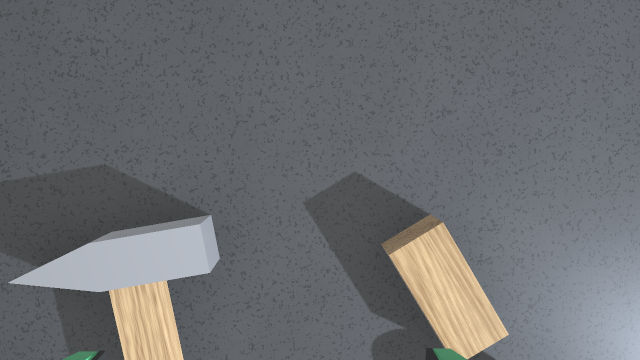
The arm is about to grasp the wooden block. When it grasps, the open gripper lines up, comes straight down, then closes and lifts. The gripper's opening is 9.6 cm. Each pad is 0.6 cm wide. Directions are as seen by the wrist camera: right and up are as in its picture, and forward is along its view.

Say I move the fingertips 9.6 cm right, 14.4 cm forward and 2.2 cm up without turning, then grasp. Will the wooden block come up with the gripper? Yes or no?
No

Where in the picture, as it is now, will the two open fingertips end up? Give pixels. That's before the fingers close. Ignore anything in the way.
(370, 228) and (517, 229)

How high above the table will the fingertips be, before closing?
1.2 cm

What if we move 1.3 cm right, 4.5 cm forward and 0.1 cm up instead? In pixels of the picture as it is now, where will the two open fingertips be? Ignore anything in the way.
(195, 307) and (429, 306)
